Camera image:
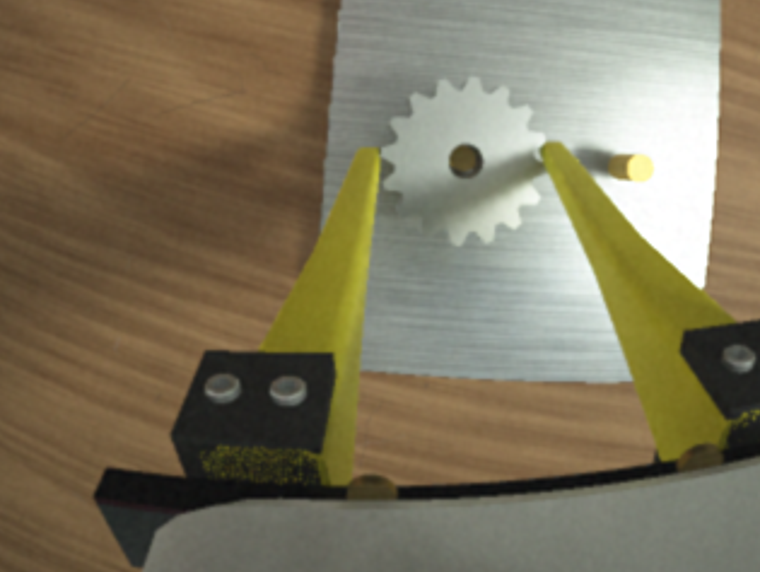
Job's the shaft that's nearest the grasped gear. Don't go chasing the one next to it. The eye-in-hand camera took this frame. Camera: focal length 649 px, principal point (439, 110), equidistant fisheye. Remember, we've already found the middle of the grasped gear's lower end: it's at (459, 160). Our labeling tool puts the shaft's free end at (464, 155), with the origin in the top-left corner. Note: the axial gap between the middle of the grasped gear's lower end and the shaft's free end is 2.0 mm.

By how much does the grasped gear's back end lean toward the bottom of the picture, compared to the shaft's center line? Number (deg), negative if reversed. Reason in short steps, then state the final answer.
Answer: Leading end at (459, 160)
10 mm back along its center line: (464, 161)
If it were straight, that would be at (461, 161)
The difference has a component of 0.0 px toward the bottom of the picture
At about 3.66 px/mm, that's 0.0 / 3.66 = 0.0 mm
Its back end leans asin(0.0 / 10) = 0° that way
So: 0
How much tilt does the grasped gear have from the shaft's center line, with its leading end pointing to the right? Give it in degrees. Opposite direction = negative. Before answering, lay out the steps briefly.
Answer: Leading end at (459, 160)
10 mm back along its center line: (464, 161)
If it were straight, that would be at (461, 161)
The difference has a component of 2.9 px to the right
At about 3.66 px/mm, that's 2.9 / 3.66 = 0.8 mm
Its back end leans asin(0.8 / 10) = 5° that way, so its leading end points to the left
So: -5
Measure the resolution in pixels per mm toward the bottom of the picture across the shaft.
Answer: 3.4
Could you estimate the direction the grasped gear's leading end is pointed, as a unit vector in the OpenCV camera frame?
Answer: [-0.11, 0.06, 0.99]
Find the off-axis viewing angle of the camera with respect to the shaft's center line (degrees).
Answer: 4
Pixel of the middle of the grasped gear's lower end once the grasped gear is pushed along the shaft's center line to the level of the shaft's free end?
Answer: (458, 160)
